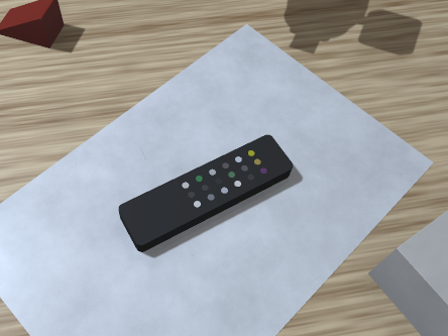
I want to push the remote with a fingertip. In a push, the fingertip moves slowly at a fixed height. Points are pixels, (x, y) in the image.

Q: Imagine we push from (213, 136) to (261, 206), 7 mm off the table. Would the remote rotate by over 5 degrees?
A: Yes.
